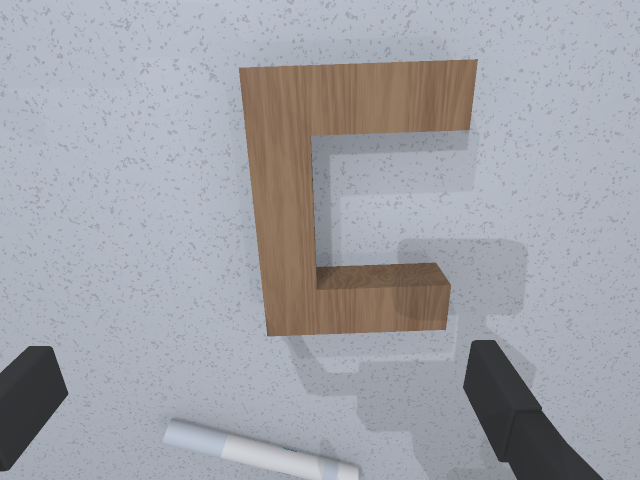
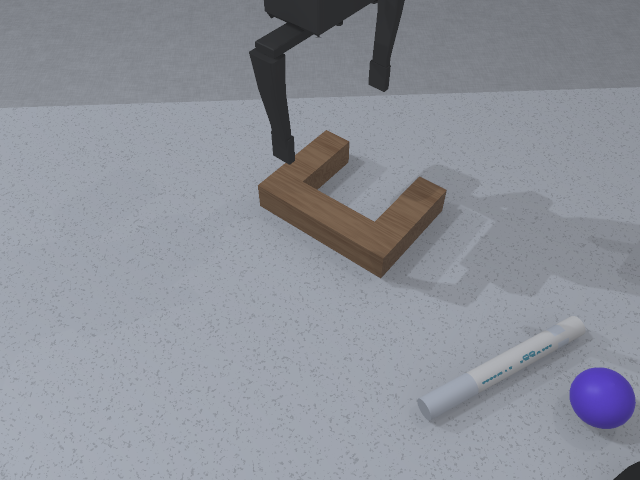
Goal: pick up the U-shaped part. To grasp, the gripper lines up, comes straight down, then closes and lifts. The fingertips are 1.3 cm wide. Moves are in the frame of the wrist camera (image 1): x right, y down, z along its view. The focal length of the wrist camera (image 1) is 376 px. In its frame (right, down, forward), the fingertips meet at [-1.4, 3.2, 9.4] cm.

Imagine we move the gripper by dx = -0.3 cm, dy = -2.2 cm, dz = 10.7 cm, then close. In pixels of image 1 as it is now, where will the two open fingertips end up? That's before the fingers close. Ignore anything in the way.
[193, 259] and [382, 257]

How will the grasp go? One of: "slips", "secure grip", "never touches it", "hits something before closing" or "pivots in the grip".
secure grip
